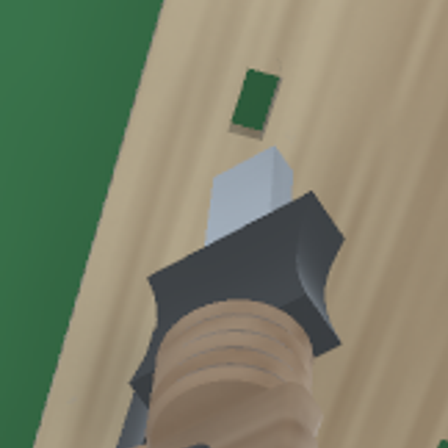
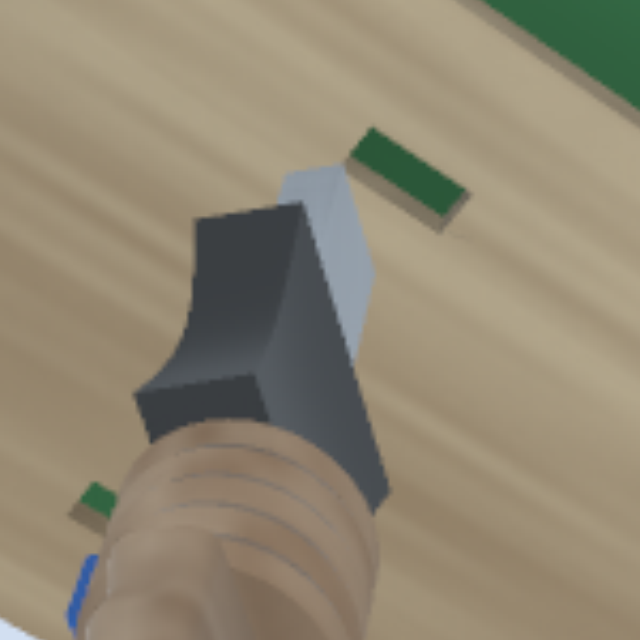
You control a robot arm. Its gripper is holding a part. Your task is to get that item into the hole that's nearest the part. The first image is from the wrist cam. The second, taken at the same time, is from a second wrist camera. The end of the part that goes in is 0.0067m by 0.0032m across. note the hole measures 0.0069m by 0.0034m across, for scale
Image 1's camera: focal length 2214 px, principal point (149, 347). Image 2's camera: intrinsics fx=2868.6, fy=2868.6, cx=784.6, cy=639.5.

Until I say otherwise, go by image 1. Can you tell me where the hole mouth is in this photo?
(255, 104)

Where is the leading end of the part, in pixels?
(253, 173)

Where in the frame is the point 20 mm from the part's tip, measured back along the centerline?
(242, 286)

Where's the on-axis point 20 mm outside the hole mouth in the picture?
(257, 208)

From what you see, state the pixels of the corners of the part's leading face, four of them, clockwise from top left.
(213, 176), (275, 143), (293, 170), (232, 202)

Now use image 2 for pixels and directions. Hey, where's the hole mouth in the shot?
(406, 181)

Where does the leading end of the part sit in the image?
(331, 220)

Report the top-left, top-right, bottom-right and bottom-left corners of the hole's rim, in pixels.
(371, 126), (473, 193), (440, 234), (338, 168)

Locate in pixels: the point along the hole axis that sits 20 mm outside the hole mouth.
(363, 373)

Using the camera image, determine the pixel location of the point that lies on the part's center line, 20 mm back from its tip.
(282, 408)

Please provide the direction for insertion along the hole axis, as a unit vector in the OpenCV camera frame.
[0.01, -0.62, 0.79]

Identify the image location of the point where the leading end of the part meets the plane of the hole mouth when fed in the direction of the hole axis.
(348, 157)

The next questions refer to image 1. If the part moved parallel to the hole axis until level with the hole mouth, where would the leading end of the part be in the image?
(252, 137)

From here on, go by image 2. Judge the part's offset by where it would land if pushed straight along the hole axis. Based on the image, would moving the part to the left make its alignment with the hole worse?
Yes

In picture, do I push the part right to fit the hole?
Yes

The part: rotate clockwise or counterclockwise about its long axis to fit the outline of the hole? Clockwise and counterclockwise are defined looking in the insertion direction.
counterclockwise

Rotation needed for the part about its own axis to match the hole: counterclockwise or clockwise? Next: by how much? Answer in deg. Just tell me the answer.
42 degrees counterclockwise

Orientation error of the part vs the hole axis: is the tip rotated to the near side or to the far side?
far side

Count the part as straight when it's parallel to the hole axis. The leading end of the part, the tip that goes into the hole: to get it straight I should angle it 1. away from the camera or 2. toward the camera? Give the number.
2

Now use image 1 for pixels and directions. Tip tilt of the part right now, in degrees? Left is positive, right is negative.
-3°

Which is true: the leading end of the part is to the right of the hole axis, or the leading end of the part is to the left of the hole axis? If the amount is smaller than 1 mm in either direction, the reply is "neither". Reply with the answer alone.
neither

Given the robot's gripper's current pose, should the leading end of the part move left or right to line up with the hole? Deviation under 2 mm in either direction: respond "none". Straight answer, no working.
none
